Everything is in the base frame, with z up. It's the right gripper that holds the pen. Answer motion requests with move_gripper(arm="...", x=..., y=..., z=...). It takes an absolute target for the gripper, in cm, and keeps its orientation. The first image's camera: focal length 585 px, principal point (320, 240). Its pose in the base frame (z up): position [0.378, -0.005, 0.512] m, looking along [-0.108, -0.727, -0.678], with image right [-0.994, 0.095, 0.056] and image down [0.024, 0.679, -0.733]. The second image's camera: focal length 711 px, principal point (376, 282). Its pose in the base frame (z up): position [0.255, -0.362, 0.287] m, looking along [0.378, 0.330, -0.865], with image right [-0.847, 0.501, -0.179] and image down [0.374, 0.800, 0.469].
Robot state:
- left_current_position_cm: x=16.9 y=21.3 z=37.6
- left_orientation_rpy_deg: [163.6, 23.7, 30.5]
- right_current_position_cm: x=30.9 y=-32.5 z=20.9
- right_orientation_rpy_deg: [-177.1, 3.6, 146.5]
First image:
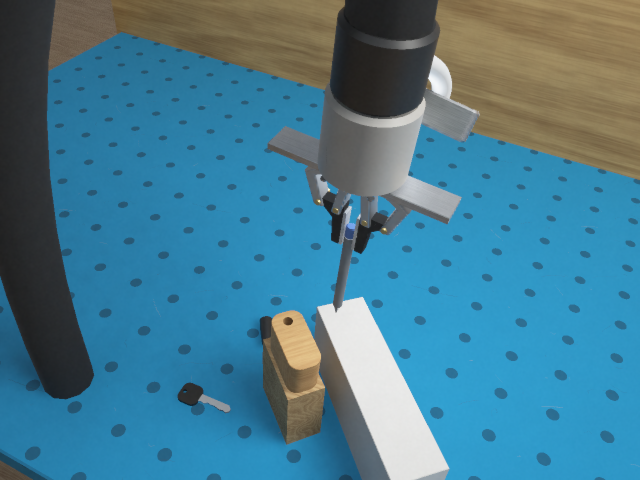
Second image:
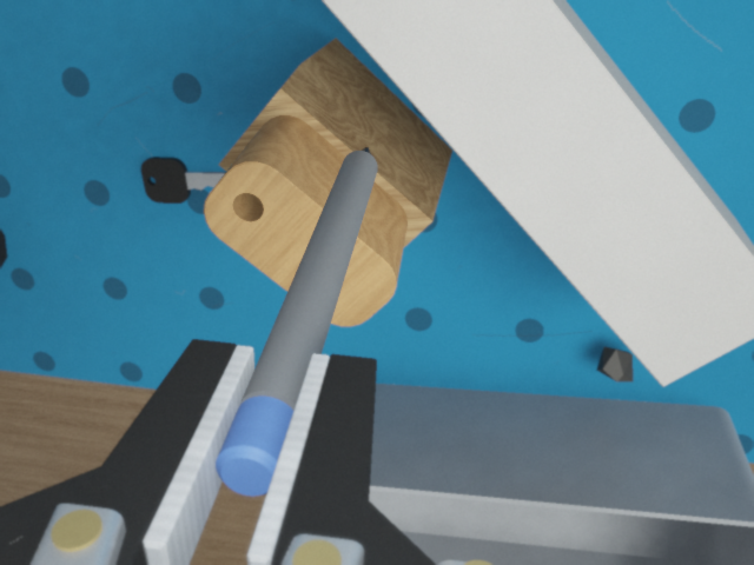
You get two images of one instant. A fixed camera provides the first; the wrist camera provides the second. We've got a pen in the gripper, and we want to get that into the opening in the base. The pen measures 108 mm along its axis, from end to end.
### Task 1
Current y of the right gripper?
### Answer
-32.5 cm
